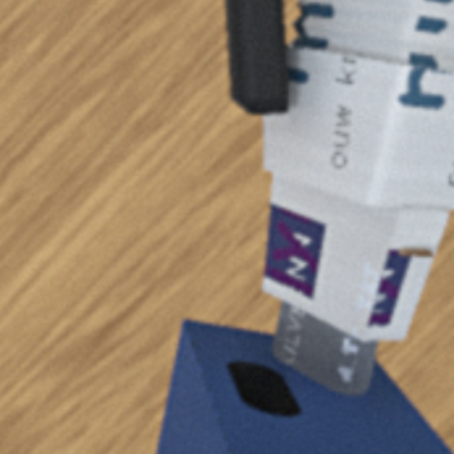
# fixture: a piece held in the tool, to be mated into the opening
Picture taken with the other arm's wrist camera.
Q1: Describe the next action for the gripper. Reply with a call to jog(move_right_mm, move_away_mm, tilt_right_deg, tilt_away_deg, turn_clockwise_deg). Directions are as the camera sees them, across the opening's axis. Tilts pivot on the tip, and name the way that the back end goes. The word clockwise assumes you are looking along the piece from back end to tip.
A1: jog(-5.8, -10.1, 1, 0, 29)
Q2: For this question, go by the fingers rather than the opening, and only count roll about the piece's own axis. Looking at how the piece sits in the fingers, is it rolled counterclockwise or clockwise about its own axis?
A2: Counterclockwise
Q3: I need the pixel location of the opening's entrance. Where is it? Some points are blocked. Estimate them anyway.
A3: (262, 387)
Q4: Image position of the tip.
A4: (317, 372)
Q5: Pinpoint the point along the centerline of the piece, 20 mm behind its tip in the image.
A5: (350, 218)
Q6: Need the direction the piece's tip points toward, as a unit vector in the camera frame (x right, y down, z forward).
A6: [-0.15, 0.97, 0.18]
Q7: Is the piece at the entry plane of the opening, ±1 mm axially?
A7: Yes
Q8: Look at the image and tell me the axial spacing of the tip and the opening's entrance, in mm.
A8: 0.2 mm
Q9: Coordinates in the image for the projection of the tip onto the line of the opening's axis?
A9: (262, 385)
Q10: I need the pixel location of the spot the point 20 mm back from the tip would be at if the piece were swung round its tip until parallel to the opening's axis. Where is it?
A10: (352, 218)
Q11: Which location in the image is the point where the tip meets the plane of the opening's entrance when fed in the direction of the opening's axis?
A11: (316, 373)
